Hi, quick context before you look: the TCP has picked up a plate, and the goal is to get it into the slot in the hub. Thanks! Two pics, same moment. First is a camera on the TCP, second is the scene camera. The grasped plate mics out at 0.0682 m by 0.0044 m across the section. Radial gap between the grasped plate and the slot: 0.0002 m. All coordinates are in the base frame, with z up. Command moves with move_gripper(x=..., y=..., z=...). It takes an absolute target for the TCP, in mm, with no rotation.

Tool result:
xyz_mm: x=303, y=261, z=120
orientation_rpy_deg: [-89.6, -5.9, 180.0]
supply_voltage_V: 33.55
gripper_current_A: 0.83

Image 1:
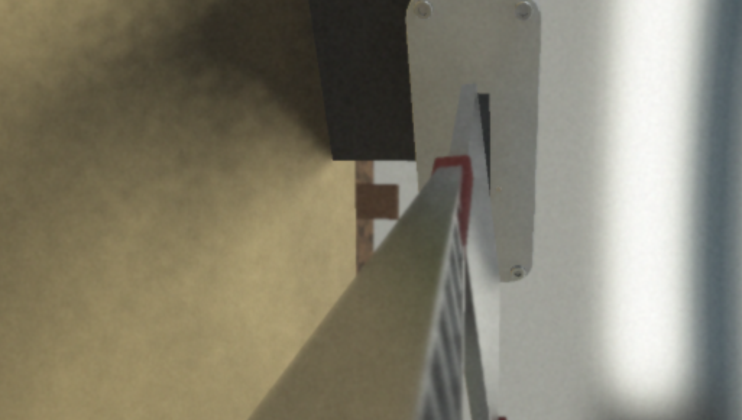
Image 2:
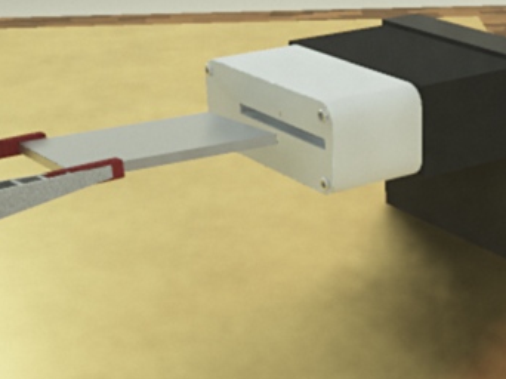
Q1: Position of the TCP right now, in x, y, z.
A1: x=303, y=261, z=120
